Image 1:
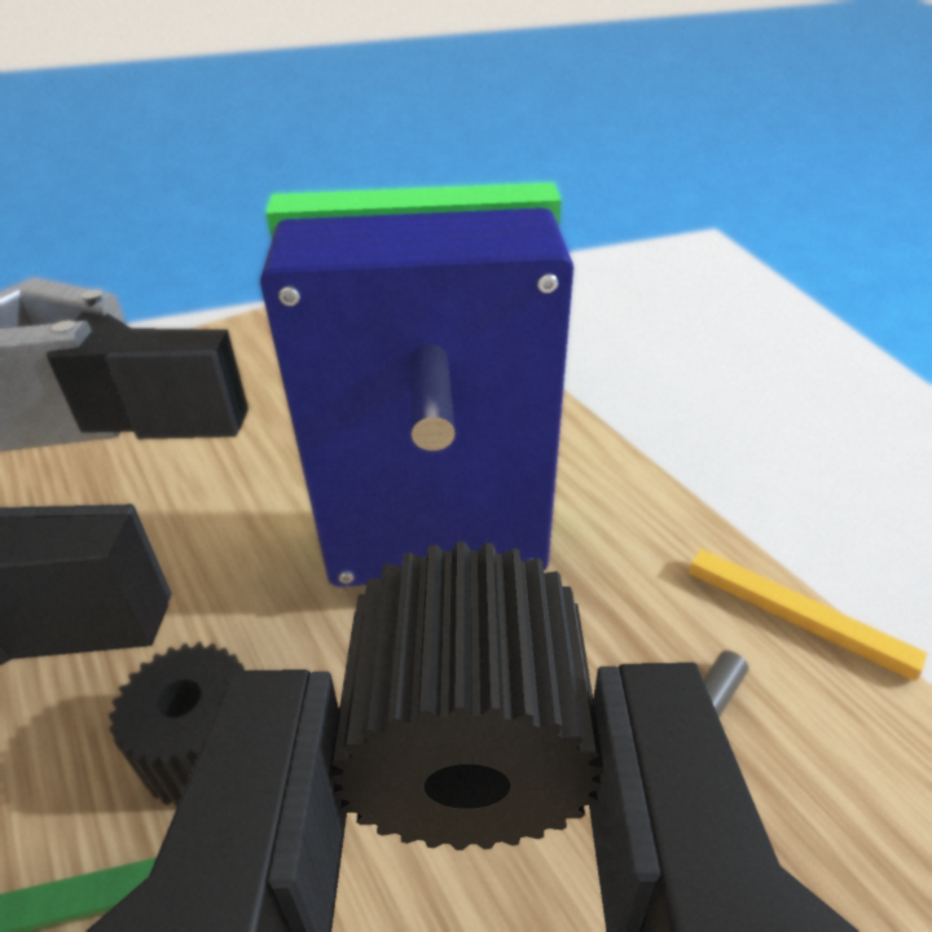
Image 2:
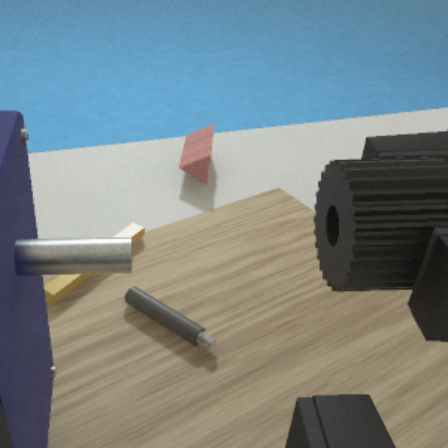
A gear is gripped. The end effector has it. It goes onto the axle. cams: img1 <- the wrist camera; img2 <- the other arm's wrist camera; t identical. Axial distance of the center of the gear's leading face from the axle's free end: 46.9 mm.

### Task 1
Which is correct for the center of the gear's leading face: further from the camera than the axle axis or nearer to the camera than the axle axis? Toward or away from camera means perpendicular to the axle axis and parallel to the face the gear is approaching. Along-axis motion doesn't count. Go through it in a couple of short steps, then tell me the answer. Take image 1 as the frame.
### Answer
Image 1: leading end at (466, 622), axle at (433, 434)
Image 2: leading end at (332, 226), axle at (131, 255)
Let g be the gap along the axis, d the offset away from image 1's camera, and s the offset to the right in image 1
s ≈ 3.1 mm
In image 1 it looks 25.8 mm out along the axis: 0.63 g + 0.77 d - 0.01 s = 25.8
In image 2 it looks 46.9 mm out along the axis: 1.0 g - 0.02 d - 0.03 s = 46.9
Solving: g = 46.9 mm, d = -4.8 mm
So: Nearer
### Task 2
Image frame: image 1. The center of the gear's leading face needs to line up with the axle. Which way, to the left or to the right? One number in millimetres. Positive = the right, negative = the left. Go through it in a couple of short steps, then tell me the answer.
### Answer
Leading end at (466, 622), axle at (433, 434)
Gap along the axis ≈ 46.9 mm
Pushed straight on, it lands at (448, 412)
Its miss has a component of 16.8 px to the right
Scale that way ≈ 5.35 px/mm
Offset = 16.8 / 5.35 = 3.1 mm
So: -3.1
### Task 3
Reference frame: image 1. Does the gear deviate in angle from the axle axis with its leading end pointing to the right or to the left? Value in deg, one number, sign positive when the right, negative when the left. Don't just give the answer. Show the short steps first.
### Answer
Leading end at (466, 622)
20 mm back along its center line: (467, 761)
If it were straight, that would be at (479, 766)
The difference has a component of 11.8 px to the left
At about 8.73 px/mm, that's 11.8 / 8.73 = 1.4 mm
Its rear end leans asin(1.4 / 20) = 4° that way, so its leading end points to the right
So: 4
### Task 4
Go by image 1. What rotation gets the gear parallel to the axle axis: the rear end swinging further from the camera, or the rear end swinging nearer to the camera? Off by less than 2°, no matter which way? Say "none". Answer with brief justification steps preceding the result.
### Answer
If it were straight, the gear would be seen about 54° from end-on
It's seen about 50° from end-on
Its rear end leans 54 - 50 = 4° nearer to the camera, so its leading end points further from the camera
So: Further
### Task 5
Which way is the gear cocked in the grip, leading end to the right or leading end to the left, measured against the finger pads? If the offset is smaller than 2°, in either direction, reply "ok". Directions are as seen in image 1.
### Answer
ok
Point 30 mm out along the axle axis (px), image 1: (440, 554)
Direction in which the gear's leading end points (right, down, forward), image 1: [-0.01, -0.61, 0.79]
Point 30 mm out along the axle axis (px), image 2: (260, 252)
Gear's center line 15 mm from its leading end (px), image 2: (397, 224)
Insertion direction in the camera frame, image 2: [-1.00, 0.02, -0.08]
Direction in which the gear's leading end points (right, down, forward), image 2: [-1.00, 0.03, 0.01]
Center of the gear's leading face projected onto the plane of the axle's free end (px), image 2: (130, 229)
